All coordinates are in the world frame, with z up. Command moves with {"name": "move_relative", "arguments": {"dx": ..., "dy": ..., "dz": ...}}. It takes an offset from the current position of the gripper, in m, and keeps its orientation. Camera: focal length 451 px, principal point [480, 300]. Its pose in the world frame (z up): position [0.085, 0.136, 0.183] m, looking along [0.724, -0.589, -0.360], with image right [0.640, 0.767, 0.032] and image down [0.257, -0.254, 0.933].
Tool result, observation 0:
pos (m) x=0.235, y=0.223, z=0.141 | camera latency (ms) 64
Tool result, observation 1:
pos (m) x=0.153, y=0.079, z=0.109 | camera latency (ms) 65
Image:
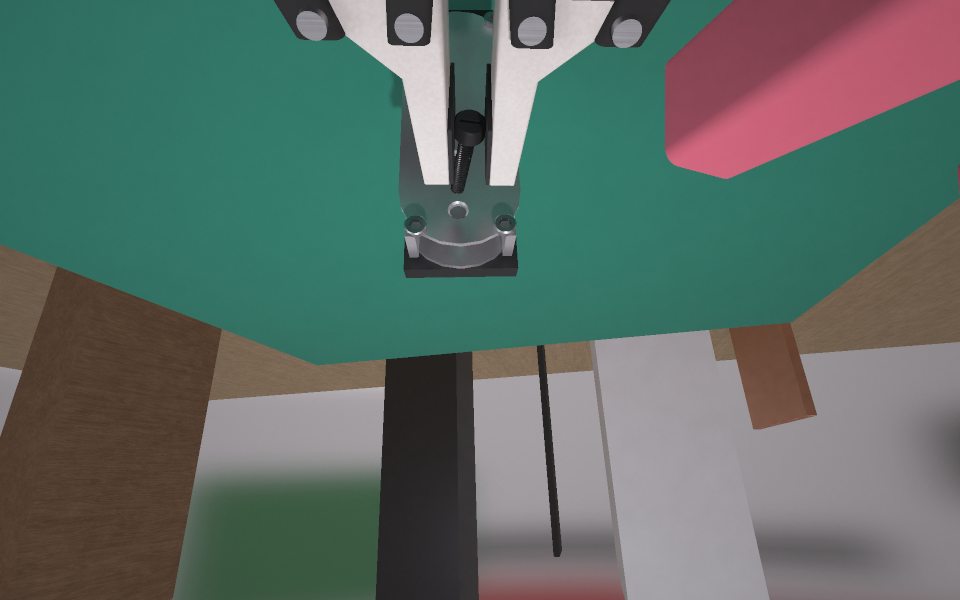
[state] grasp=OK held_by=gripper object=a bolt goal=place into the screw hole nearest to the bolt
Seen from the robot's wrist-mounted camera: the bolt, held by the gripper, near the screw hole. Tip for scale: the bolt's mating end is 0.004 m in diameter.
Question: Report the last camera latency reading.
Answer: 65 ms

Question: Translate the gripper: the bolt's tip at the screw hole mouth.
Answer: {"name": "move_relative", "arguments": {"dx": 0.008, "dy": -0.007, "dz": 0.000}}

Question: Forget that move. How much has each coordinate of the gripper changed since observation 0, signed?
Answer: x=-0.082, y=-0.144, z=-0.032

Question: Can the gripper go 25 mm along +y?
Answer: {"name": "move_relative", "arguments": {"dx": 0.000, "dy": 0.025, "dz": 0.000}}
